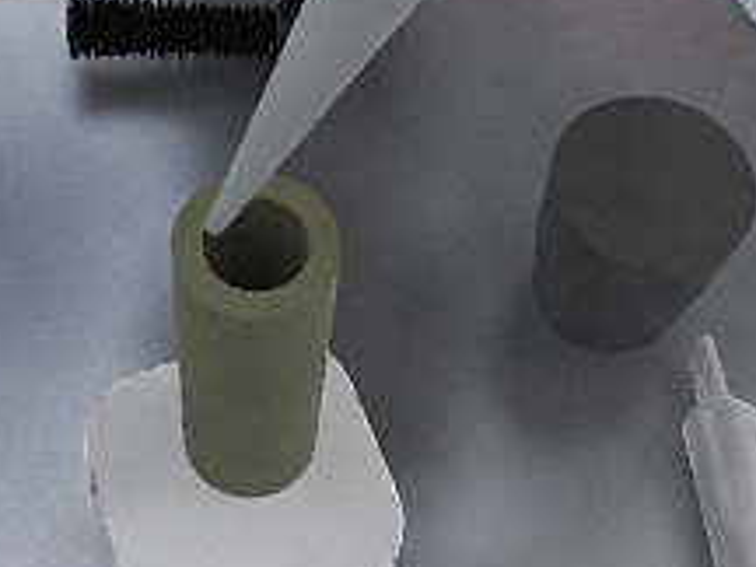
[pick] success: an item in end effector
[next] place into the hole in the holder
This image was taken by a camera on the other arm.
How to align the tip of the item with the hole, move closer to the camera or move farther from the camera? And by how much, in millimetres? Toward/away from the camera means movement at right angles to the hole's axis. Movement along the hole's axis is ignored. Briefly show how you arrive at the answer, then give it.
Tip at [214, 227], hole at [256, 243]
Gap along the axis ≈ 9.3 mm
Pushed straight in, it lands at [214, 271]
Its miss has a component of 28.0 px closer to the camera
Scale that way ≈ 7.88 px/mm
Offset = 28.0 / 7.88 = 3.6 mm
So: farther, 3.6 mm

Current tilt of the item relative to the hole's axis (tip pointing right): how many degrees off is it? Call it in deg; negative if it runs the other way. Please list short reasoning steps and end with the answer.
Tip at [214, 227]
30 mm back along its center line: [328, 45]
If it were straight, that would be at [211, 48]
The difference has a component of 118.3 px right
At about 11.44 px/mm, that's 118.3 / 11.44 = 10.3 mm
Its top leans asin(10.3 / 30) = 20° that way, so its tip points left
So: -20

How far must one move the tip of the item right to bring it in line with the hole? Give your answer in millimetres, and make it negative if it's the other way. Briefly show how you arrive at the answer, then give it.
Tip at [214, 227], hole at [256, 243]
Gap along the axis ≈ 9.3 mm
Pushed straight in, it lands at [214, 271]
Its miss has a component of 41.3 px left
Scale that way ≈ 9.09 px/mm
Offset = 41.3 / 9.09 = 4.5 mm
So: 4.5

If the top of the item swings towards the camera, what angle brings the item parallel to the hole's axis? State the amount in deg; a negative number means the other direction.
4
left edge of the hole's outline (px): [201, 243]
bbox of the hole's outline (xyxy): [202, 197, 310, 291]
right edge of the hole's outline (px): [310, 244]
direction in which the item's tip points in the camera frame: [-0.40, 0.49, 0.78]
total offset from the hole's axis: 5.8 mm
